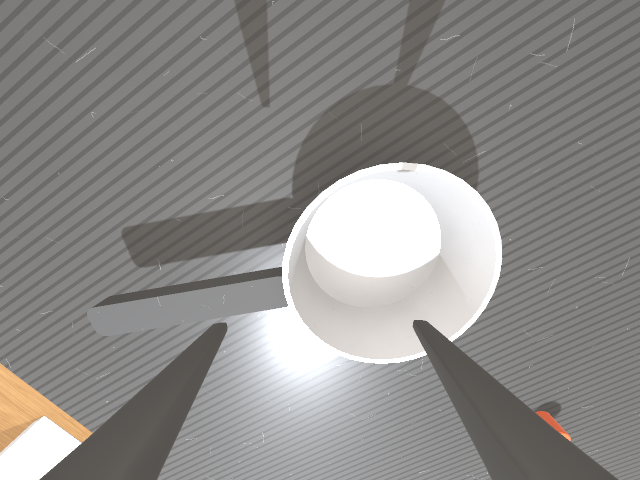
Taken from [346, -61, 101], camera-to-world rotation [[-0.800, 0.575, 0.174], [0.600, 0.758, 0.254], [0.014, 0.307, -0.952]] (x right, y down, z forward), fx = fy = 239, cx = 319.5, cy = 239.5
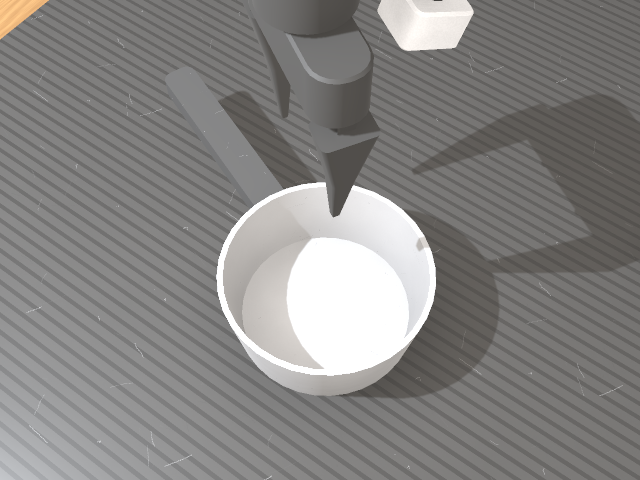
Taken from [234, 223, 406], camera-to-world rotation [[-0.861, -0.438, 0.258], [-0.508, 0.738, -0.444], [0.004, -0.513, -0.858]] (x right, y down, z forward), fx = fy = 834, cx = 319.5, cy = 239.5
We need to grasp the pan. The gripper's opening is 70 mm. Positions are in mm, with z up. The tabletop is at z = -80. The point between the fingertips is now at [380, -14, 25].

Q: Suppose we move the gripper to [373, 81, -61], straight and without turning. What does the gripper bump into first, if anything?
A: The pan
